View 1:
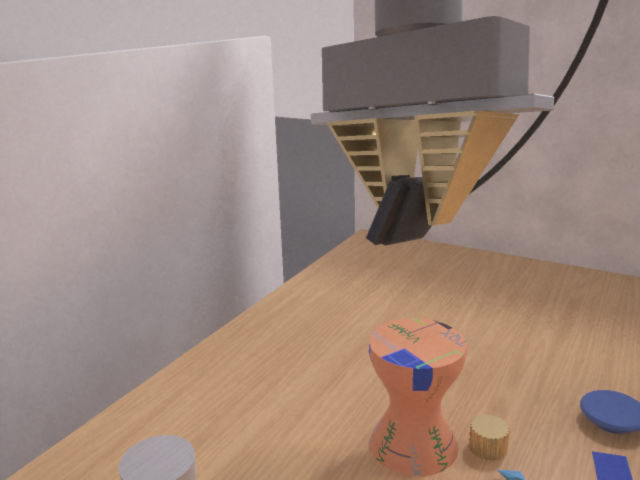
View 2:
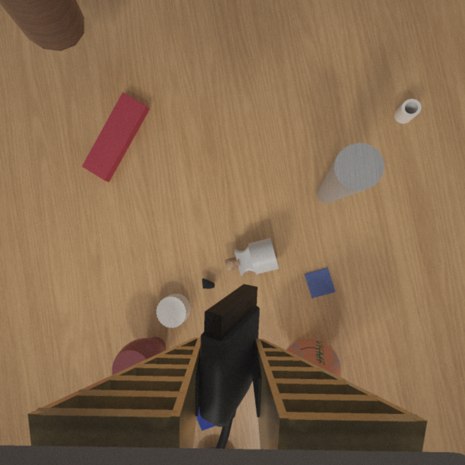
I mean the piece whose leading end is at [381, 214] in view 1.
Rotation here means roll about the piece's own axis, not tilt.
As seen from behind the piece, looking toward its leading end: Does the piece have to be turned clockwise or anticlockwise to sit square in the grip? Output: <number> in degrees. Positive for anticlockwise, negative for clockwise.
-28
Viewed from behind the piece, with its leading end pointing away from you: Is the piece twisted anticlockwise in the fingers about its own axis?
yes
